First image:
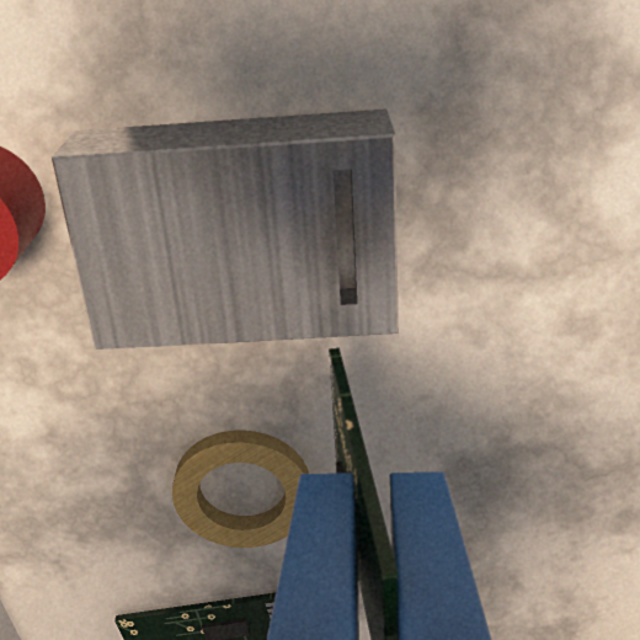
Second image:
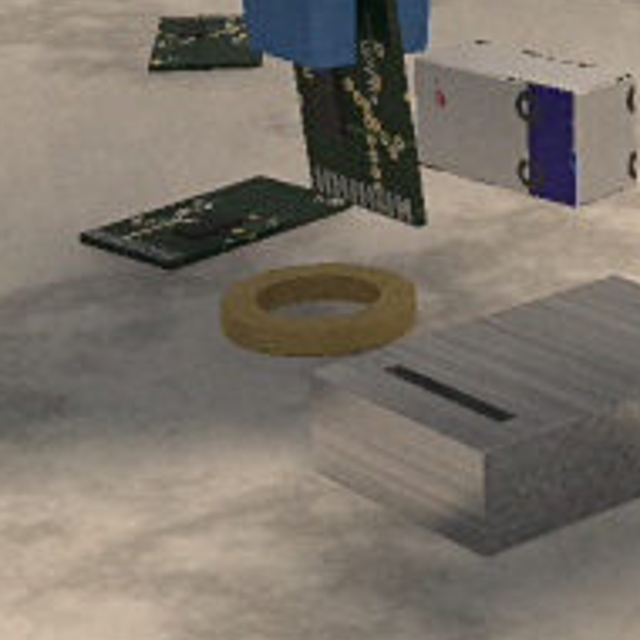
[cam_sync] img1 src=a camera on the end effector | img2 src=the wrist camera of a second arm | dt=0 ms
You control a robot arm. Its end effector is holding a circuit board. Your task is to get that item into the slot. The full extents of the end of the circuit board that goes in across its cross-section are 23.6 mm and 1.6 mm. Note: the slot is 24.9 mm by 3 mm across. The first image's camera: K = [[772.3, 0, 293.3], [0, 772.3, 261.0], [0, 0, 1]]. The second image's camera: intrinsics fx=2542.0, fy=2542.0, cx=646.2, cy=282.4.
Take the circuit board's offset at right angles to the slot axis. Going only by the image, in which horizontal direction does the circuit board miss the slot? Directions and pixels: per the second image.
Leftward

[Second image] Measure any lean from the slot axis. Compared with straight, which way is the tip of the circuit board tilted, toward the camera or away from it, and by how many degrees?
Away from the camera, 3°

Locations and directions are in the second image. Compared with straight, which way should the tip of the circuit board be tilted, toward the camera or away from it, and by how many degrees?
Toward the camera, 3°

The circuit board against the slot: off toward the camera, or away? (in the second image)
away

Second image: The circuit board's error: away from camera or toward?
Away from the camera.

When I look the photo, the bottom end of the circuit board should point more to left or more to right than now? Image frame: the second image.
left
